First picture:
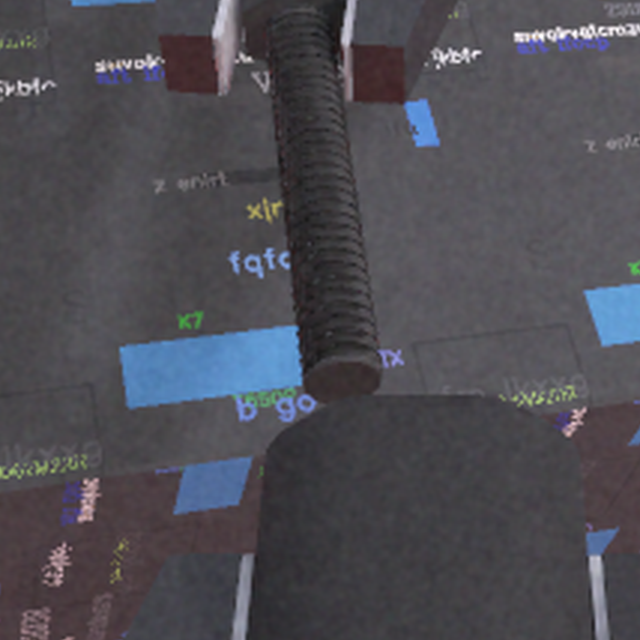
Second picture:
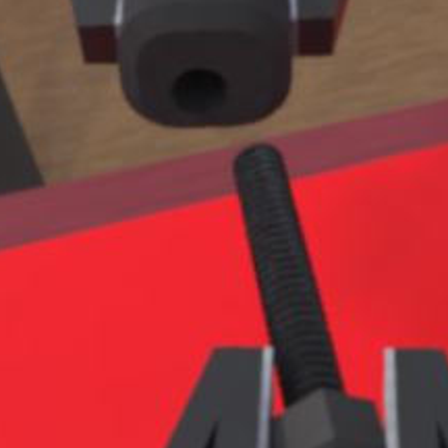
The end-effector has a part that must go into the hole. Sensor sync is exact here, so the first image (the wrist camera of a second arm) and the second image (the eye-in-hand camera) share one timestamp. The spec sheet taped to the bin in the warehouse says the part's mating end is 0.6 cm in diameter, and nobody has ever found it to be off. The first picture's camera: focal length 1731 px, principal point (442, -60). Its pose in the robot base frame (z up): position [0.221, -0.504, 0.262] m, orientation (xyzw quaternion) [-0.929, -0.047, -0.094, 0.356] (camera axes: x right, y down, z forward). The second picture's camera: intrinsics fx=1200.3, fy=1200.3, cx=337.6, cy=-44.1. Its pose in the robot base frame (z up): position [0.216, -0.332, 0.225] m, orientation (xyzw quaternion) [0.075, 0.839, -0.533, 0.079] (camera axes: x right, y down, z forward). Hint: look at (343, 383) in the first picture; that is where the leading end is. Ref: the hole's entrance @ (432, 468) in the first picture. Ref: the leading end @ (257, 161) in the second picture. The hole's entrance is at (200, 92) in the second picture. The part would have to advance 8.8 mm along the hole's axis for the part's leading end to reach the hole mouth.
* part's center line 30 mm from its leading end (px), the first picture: (304, 81)
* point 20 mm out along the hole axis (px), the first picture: (434, 229)
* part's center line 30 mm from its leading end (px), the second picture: (308, 373)
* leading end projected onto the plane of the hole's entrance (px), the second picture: (256, 113)
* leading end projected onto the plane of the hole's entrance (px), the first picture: (337, 494)

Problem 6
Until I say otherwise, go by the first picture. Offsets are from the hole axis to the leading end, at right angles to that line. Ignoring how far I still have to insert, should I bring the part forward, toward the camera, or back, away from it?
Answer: I should bring it forward.

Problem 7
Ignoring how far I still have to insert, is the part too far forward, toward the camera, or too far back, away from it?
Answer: It's too far back.

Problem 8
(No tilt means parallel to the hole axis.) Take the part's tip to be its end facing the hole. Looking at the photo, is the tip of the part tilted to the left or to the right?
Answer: To the right.

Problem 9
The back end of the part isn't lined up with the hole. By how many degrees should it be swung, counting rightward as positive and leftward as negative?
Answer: +9°

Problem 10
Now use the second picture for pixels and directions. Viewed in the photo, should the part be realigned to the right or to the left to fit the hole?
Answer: Left

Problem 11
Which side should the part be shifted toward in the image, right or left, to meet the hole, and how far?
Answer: Left, 7 mm
